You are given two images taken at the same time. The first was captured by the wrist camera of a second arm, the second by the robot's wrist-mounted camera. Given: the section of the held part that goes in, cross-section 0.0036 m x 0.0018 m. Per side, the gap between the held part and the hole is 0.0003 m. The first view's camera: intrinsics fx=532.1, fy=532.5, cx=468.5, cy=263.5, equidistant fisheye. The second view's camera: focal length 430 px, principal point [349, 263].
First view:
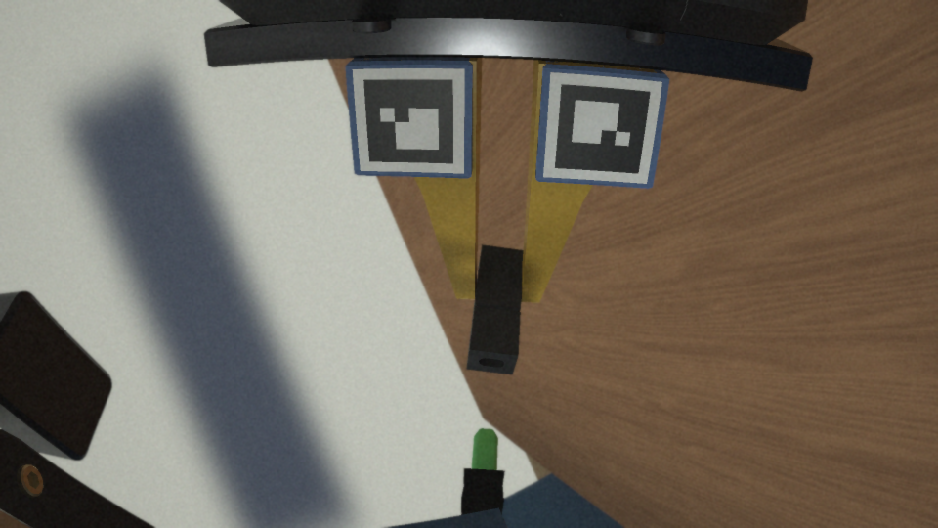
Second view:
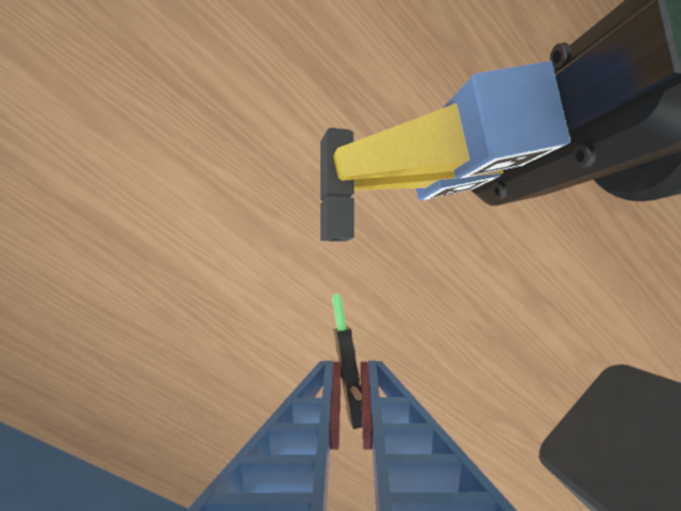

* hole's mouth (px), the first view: [491, 362]
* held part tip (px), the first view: [486, 430]
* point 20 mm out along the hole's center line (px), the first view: [480, 480]
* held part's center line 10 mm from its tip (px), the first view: [482, 489]
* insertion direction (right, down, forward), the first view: [0.10, -0.73, 0.68]
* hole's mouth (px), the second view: [336, 239]
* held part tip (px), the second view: [336, 294]
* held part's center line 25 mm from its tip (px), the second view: [354, 406]
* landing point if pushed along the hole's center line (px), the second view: [336, 239]
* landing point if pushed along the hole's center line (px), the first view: [492, 363]

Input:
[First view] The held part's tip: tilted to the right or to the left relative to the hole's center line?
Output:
left

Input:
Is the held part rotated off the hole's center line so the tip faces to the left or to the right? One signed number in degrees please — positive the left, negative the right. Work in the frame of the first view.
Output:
+2

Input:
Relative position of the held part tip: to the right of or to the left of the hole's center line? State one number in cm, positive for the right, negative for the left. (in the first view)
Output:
0.0

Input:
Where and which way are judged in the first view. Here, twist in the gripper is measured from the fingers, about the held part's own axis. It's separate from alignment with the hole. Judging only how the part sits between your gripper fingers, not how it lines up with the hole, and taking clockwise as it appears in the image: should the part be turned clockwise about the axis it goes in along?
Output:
No

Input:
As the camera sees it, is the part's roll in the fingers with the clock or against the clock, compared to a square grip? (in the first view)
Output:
with the clock

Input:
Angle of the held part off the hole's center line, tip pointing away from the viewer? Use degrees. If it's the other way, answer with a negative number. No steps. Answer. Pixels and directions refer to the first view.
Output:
+10

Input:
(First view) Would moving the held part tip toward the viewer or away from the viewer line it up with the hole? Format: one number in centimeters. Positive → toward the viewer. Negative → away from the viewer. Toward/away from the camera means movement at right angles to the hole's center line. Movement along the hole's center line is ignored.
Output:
0.0

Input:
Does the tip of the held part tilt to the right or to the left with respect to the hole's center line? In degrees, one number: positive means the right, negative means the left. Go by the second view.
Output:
-9

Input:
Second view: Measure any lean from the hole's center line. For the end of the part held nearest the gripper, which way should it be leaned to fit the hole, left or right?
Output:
left

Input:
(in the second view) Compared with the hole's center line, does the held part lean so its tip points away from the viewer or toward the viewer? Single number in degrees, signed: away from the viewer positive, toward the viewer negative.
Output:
-3

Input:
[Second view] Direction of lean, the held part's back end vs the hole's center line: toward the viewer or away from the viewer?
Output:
away
